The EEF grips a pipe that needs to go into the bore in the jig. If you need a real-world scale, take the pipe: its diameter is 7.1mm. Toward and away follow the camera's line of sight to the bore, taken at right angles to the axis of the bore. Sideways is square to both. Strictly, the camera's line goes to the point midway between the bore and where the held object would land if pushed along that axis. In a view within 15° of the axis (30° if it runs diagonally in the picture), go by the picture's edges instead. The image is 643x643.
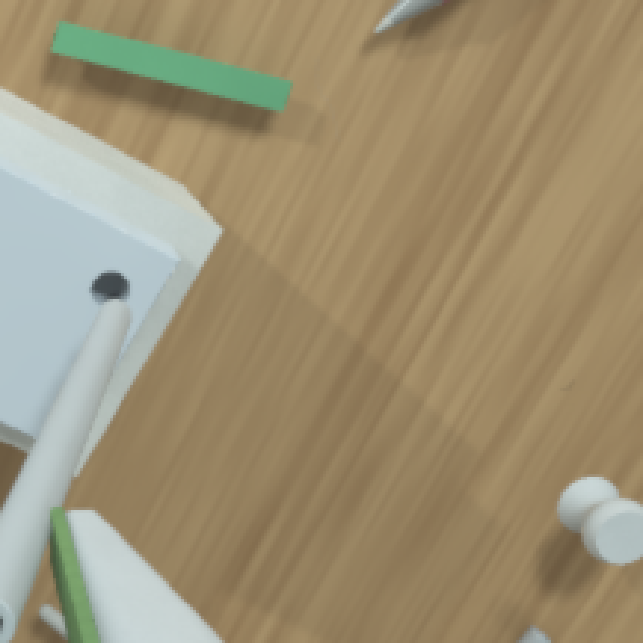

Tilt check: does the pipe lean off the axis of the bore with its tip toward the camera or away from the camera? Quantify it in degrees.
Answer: away, 5°
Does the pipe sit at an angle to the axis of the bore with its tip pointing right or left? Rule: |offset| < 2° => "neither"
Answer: right
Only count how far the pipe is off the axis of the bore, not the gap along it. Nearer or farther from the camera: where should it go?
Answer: nearer
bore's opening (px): (110, 290)
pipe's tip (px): (115, 315)
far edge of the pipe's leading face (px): (120, 331)
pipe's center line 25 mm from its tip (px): (98, 354)
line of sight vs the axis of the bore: 17°
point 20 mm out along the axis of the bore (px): (121, 317)
